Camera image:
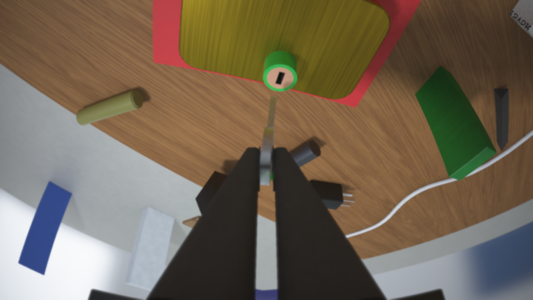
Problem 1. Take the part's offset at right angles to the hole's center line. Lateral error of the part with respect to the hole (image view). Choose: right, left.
Left

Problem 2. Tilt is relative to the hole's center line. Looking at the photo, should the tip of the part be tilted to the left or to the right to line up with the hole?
To the left.

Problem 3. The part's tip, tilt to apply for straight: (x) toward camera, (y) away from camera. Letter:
y

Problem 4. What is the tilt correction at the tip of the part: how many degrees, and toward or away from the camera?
6° away from the camera

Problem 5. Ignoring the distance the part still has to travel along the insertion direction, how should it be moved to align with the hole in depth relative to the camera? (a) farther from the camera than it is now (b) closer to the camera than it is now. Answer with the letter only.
b

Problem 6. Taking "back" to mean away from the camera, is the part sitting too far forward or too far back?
too far back

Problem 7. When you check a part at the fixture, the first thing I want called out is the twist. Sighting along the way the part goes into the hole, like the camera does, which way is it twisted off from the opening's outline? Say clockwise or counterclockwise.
counterclockwise

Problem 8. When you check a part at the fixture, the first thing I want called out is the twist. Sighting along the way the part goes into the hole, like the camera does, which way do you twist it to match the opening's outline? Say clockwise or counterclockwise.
clockwise

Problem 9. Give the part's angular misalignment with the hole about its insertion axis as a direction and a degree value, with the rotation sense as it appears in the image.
anticlockwise 14 deg
